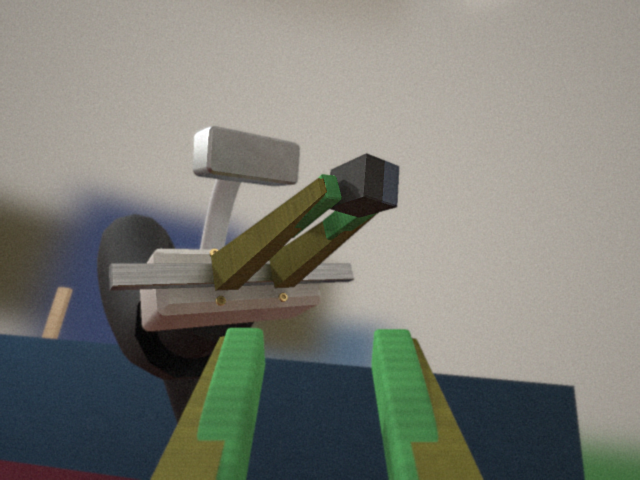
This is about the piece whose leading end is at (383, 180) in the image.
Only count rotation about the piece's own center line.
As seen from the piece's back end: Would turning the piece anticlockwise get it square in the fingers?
no
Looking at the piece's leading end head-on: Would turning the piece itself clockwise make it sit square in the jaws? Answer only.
no
